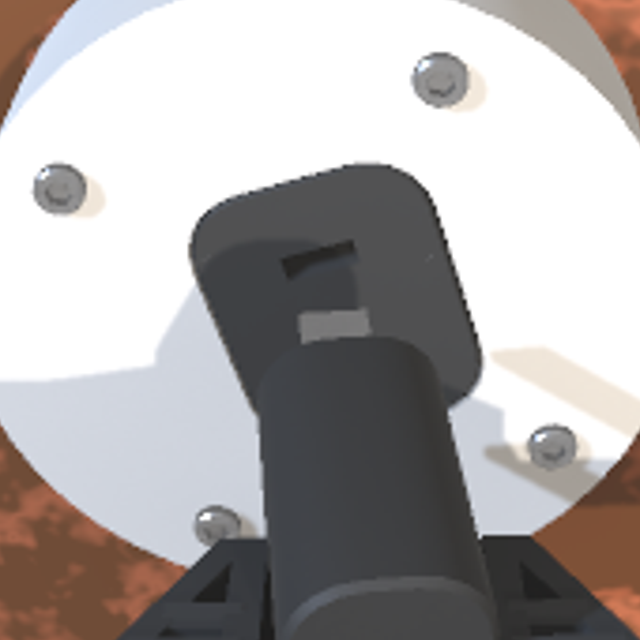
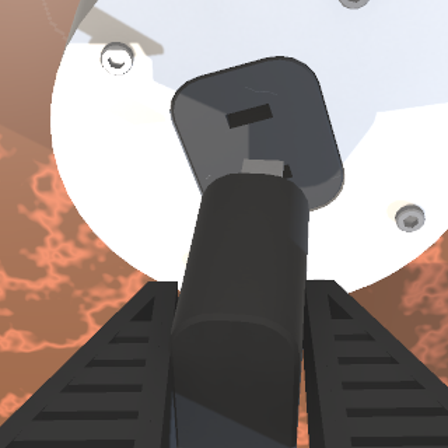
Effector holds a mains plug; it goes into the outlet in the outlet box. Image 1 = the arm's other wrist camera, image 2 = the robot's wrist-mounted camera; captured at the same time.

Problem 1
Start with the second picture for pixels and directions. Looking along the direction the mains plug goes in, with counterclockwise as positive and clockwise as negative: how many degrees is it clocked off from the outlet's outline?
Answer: -16°
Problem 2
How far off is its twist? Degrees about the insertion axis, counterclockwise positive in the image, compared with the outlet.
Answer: -16
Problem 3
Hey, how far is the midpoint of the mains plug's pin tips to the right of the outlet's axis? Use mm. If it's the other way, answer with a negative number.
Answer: 0.3
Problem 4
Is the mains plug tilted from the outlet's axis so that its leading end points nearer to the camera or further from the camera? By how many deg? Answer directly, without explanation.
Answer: 1° further
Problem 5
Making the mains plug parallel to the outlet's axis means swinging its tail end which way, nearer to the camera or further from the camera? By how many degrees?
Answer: 1° further
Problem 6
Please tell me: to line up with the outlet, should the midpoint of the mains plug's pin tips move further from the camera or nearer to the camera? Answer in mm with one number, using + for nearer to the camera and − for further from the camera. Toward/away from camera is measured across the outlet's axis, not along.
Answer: 1.3
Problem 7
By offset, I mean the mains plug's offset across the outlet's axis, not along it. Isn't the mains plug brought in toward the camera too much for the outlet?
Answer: No
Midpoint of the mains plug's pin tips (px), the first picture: (333, 371)
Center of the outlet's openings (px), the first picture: (339, 311)
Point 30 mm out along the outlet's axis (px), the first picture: (335, 492)
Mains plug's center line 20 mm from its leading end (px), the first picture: (354, 503)
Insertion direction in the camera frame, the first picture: [-0.01, -0.60, 0.80]
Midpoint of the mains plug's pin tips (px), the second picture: (263, 195)
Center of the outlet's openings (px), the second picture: (259, 146)
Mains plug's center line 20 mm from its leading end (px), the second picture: (252, 273)
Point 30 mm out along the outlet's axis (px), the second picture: (264, 256)
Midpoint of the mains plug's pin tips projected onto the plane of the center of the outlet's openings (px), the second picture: (261, 152)
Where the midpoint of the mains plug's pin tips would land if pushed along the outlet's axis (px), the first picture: (335, 300)
